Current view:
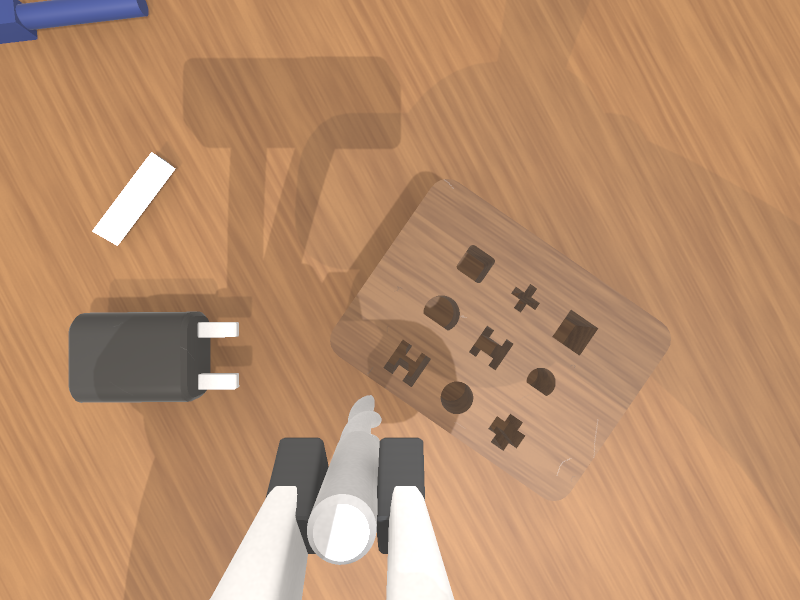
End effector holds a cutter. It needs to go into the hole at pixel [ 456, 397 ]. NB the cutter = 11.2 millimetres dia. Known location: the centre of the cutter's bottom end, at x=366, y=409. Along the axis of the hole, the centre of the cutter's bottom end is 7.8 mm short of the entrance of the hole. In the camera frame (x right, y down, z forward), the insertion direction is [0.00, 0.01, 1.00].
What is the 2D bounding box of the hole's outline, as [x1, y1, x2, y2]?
[440, 381, 473, 414]
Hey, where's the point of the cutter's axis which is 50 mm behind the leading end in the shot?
x=358, y=448
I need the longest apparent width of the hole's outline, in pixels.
33 px
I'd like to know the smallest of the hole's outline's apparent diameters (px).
32 px
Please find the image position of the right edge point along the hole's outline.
x=473, y=397
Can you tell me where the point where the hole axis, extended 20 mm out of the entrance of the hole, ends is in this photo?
x=463, y=410
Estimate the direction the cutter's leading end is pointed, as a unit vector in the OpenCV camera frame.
[-0.05, 0.04, 1.00]
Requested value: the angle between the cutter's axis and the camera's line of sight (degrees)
12°
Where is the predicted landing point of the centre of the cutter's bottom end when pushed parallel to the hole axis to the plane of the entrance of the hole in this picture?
x=368, y=404
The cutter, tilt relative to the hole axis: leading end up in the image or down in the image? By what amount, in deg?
Down, 2°
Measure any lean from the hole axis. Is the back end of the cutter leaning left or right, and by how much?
Right, 3°
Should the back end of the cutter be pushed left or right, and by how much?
Left, 3°
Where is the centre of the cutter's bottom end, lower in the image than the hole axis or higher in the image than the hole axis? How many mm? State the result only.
Lower, 2.8 mm
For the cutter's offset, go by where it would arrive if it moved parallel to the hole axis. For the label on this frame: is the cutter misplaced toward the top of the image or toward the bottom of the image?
Bottom
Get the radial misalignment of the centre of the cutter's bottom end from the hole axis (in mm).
34.6 mm
